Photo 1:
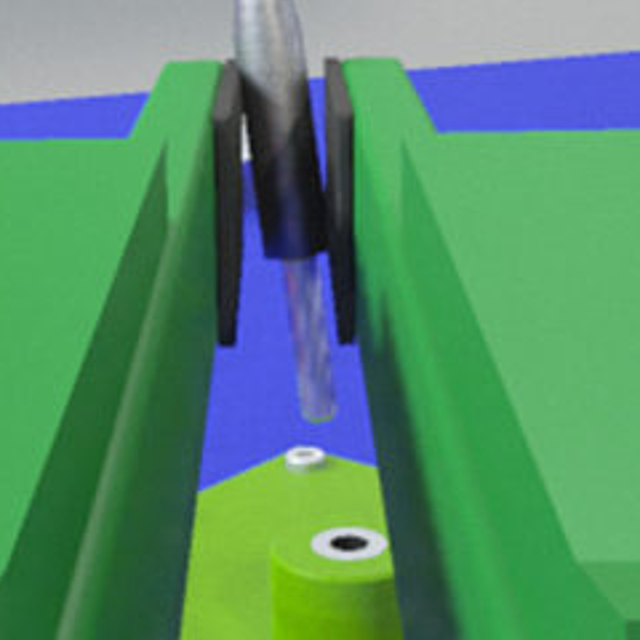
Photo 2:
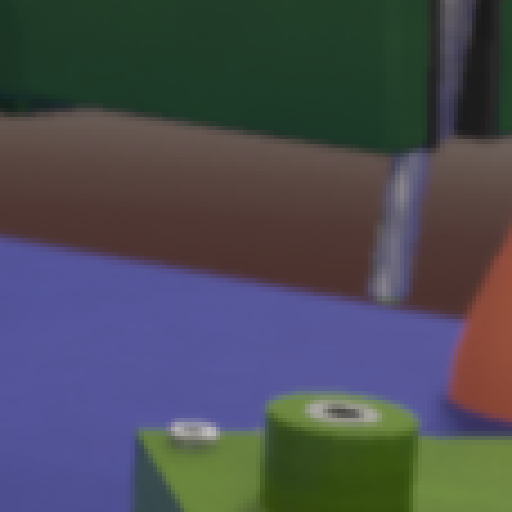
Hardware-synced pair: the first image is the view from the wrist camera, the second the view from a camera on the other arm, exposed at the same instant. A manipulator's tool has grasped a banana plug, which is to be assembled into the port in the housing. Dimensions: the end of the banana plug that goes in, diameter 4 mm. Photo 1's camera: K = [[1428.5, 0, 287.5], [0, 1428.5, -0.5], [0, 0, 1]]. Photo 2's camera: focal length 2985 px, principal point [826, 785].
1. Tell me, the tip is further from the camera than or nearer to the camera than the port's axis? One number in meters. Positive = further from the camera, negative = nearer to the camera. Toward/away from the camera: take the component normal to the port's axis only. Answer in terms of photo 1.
+0.0025
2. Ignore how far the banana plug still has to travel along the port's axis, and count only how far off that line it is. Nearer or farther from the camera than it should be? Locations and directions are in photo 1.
farther
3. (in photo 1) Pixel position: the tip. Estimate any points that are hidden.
[321, 418]
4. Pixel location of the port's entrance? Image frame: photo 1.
[348, 543]
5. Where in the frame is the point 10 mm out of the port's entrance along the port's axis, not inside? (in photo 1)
[347, 450]
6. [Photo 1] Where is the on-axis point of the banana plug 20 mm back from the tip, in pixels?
[295, 233]
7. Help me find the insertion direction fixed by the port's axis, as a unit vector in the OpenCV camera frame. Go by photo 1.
[0.02, 1.00, 0.04]
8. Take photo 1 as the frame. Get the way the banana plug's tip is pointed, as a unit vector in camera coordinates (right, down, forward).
[0.14, 0.99, 0.01]
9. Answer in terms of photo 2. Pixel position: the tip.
[386, 300]
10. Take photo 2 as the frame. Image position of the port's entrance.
[343, 412]
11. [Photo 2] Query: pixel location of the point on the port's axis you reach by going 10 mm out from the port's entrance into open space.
[350, 322]
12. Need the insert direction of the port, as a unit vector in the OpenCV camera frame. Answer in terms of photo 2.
[-0.14, 0.92, 0.37]
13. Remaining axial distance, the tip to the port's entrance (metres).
0.0126 m
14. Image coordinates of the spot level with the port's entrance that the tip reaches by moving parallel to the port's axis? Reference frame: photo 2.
[377, 414]
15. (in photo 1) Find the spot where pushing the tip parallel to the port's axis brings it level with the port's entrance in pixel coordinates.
[323, 534]
